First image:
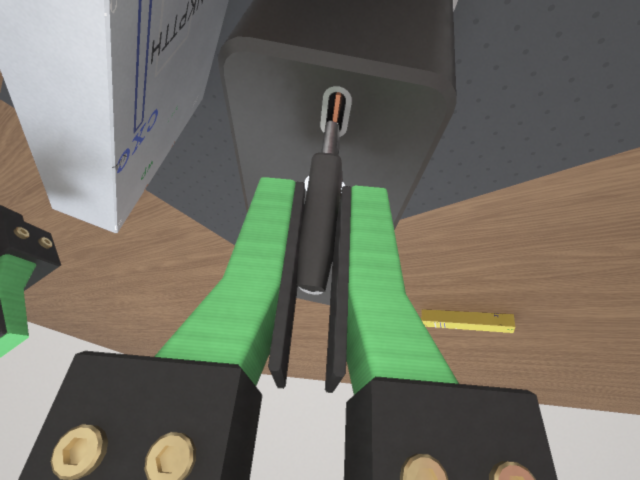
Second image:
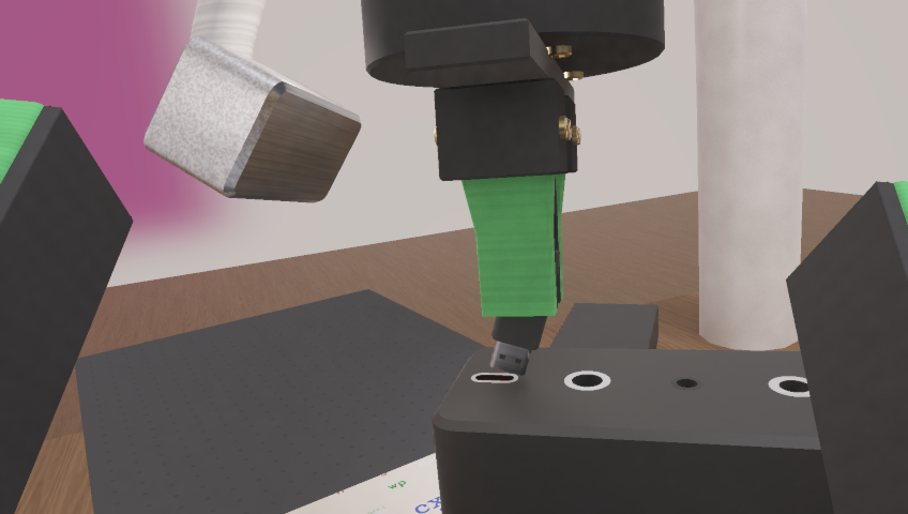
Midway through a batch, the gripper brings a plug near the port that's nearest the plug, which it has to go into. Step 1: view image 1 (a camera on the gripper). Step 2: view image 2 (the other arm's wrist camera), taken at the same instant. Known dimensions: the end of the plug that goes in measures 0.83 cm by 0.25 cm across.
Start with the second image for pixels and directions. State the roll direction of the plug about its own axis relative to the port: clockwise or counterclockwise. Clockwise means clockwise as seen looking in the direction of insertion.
counterclockwise
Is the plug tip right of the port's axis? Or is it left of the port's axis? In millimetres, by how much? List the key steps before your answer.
Leading end at [506, 370], port at [494, 377]
Gap along the axis ≈ 1.9 mm
Pushed straight in, it lands at [507, 377]
Its miss has a component of 12.9 px right
Scale that way ≈ 4.38 px/mm
Offset = 12.9 / 4.38 = 2.9 mm
So: 2.9 mm right
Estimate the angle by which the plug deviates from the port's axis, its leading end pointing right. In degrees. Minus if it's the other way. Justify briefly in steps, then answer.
Leading end at [506, 370]
10 mm back along its center line: [517, 329]
If it were straight, that would be at [503, 328]
The difference has a component of 13.9 px right
At about 4.48 px/mm, that's 13.9 / 4.48 = 3.1 mm
Its tail end leans asin(3.1 / 10) = 18° that way, so its leading end points left
So: -18
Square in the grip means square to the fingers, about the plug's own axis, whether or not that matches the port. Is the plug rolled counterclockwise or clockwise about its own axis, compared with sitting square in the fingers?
counterclockwise
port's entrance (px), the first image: [335, 113]
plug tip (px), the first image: [333, 133]
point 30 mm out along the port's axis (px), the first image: [297, 251]
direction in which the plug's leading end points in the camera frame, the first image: [0.13, -0.96, 0.24]
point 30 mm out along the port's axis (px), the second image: [484, 250]
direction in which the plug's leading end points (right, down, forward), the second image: [-0.23, 0.94, 0.23]
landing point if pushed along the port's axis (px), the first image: [334, 127]
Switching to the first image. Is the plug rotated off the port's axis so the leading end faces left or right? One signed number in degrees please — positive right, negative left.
-6
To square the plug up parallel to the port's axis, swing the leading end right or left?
right
